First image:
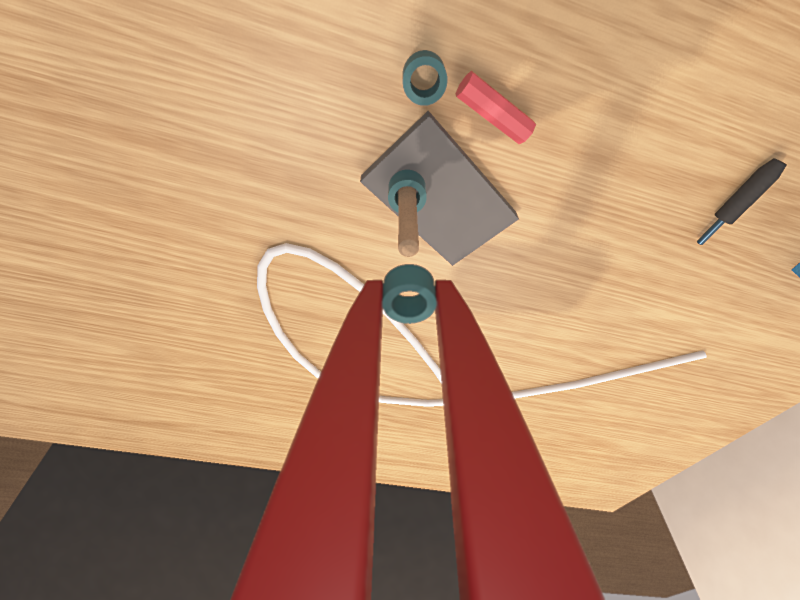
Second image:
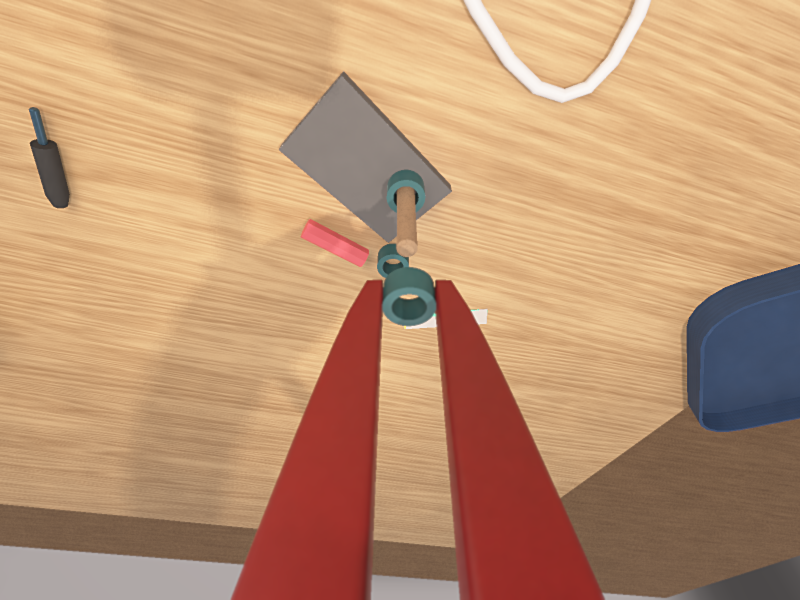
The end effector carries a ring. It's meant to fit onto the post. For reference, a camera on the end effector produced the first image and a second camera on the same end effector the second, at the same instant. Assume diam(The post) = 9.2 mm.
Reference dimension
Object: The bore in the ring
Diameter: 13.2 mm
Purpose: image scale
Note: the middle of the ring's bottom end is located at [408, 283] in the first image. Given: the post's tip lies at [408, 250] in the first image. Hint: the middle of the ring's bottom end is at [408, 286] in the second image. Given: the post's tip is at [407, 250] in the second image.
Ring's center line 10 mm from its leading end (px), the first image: [409, 301]
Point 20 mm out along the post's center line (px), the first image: [409, 280]
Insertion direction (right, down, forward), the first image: [0.00, -0.68, 0.73]
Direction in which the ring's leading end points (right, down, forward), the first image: [0.00, -0.68, 0.73]
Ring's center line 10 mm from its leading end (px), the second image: [409, 303]
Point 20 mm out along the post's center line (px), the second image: [407, 280]
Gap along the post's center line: 23.0 mm
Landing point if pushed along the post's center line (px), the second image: [407, 251]
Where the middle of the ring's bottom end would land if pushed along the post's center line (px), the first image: [407, 249]
